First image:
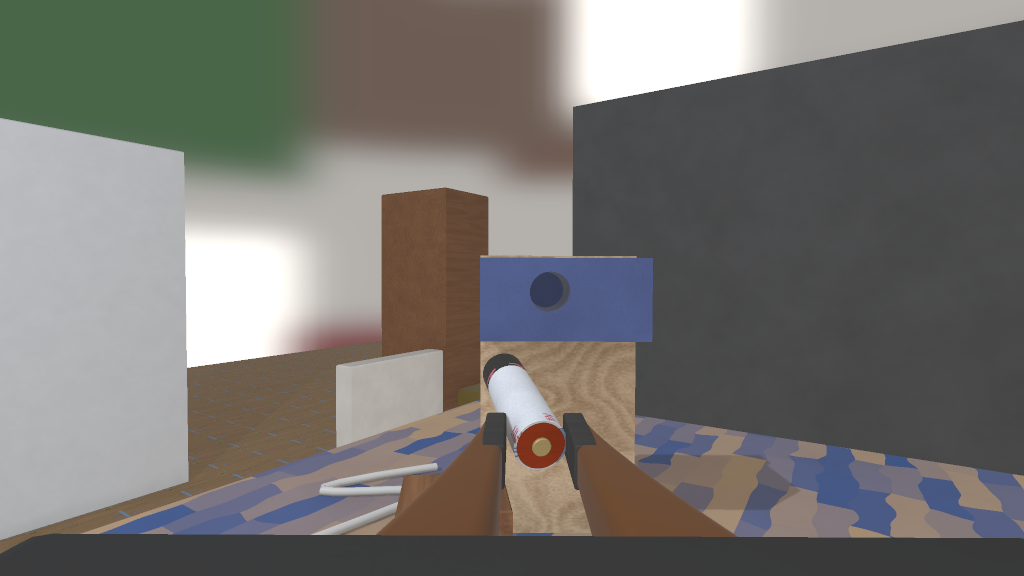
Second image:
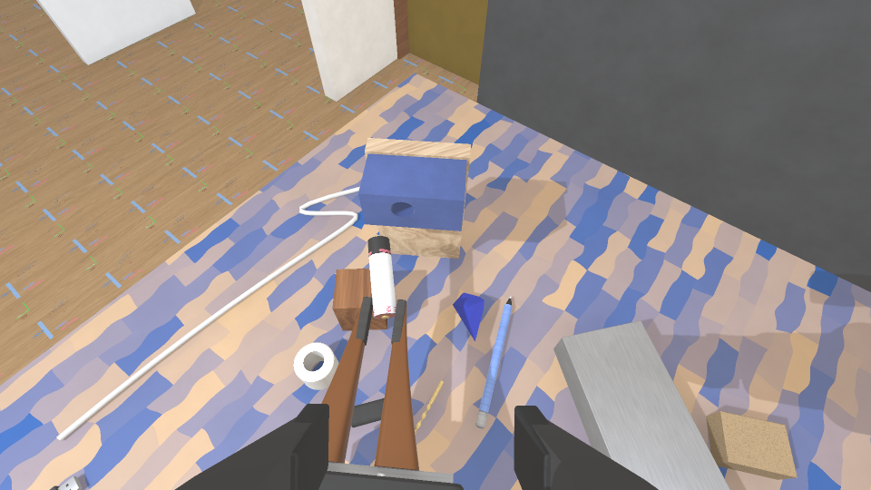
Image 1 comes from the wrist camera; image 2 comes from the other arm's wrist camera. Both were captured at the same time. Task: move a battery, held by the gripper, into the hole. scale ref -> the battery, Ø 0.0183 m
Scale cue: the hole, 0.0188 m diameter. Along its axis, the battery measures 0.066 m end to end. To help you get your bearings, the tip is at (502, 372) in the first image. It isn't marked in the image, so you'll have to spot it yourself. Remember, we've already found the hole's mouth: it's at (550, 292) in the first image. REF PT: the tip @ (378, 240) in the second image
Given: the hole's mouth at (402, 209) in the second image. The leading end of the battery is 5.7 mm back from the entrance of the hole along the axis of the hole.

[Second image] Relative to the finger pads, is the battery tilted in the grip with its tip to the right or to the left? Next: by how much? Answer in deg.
left, 12°
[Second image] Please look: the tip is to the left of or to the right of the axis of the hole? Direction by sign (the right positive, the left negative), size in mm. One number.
-14.7
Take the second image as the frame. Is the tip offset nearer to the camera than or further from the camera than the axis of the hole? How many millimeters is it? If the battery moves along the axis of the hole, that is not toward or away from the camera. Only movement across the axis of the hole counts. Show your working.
Tip at (378, 240), hole at (402, 209)
Gap along the axis ≈ 5.7 mm
Pushed straight in, it lands at (379, 234)
Its miss has a component of 28.3 px further from the camera
Scale that way ≈ 0.72 px/mm
Offset = 28.3 / 0.72 = 39.3 mm
Answer: further, 39.3 mm
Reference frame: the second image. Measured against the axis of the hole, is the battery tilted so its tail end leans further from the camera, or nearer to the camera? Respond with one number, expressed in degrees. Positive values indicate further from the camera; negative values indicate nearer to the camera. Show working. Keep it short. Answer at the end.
If it were straight, the battery would be seen about 57° from end-on
It's seen about 66° from end-on
Its tail end leans 66 - 57 = 9° further from the camera, so its tip points nearer to the camera
Answer: 9
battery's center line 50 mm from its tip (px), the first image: (529, 424)
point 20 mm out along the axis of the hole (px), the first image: (553, 293)
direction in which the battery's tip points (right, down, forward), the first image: [-0.21, -0.22, 0.95]
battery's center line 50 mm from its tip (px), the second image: (383, 297)
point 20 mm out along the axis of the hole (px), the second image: (399, 231)
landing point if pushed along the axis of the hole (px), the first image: (503, 370)
